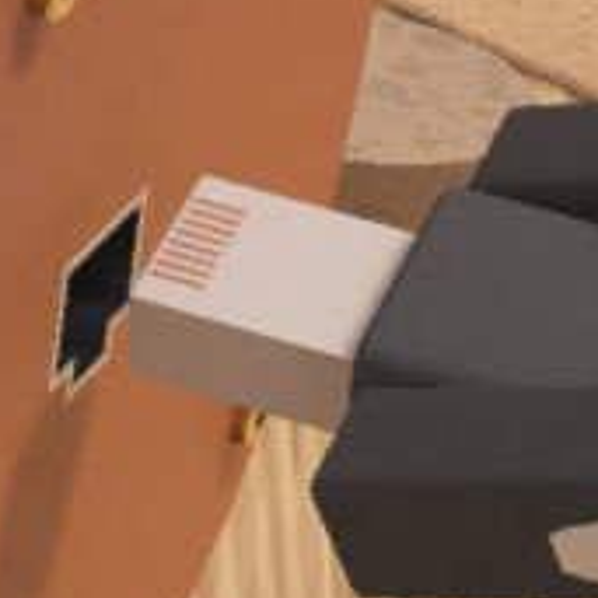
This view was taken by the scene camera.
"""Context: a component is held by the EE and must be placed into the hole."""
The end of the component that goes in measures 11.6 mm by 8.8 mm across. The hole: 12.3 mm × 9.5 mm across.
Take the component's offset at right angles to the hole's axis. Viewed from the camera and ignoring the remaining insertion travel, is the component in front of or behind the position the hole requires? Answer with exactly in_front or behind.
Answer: in_front
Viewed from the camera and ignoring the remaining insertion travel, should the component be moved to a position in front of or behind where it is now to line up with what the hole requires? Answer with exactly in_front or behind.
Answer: behind
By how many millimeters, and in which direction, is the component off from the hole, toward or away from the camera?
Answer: 2 mm toward the camera
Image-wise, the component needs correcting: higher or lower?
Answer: Lower
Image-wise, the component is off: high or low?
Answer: High
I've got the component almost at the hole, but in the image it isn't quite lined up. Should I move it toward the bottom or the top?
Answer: bottom
